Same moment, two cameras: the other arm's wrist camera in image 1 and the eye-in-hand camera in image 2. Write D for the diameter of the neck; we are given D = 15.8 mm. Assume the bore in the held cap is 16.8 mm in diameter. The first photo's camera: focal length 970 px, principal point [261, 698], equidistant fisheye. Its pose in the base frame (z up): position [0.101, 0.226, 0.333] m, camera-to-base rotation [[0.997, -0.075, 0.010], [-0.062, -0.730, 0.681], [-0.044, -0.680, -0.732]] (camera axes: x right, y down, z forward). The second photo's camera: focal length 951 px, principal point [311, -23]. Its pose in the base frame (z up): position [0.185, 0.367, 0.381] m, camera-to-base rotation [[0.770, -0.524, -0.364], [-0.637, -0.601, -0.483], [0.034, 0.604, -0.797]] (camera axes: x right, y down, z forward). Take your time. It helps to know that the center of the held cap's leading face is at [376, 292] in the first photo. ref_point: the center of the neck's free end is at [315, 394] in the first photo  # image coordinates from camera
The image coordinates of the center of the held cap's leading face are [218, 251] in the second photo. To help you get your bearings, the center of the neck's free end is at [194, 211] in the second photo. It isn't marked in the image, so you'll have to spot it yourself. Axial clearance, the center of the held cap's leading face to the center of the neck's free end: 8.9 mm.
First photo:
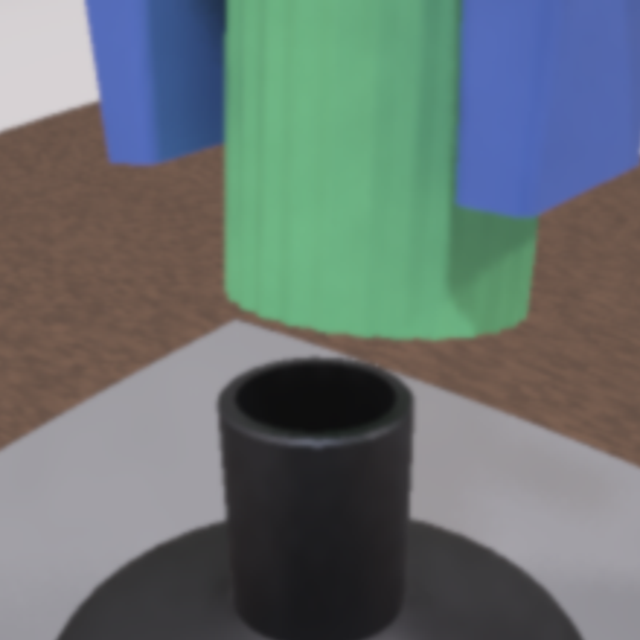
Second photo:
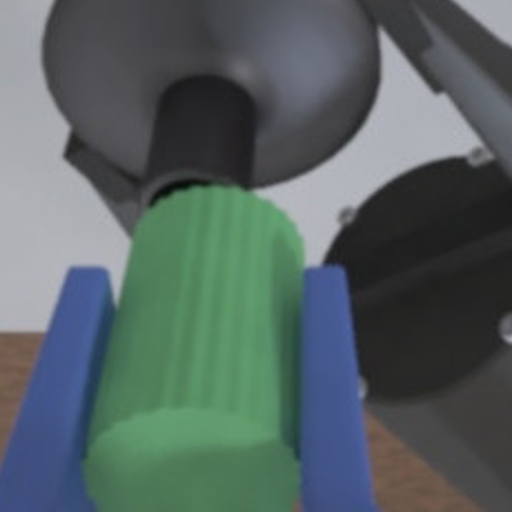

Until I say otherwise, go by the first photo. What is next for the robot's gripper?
Swing the held cap's rear end 3 degrees to the left and 5 degrees toward the viewer, pivoting on its leading end. Move the held cap 0.0047 m to the left. Then guide it straight on.
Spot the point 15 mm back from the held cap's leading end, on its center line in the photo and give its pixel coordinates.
[388, 96]
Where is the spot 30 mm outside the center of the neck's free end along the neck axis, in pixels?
[305, 13]
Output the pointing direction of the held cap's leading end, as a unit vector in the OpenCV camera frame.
[-0.01, 0.77, 0.64]
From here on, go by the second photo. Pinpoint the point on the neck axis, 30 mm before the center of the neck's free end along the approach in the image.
[167, 415]
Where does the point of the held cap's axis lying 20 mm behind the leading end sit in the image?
[203, 384]
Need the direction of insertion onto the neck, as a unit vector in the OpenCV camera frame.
[0.00, -0.57, 0.82]
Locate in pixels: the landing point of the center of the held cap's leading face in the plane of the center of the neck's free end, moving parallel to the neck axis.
[223, 199]
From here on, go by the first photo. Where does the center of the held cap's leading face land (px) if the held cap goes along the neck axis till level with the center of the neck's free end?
[375, 397]
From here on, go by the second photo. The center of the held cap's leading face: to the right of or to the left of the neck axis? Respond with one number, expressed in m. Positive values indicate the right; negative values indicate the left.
0.0038
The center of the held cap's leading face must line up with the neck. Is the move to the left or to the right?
left
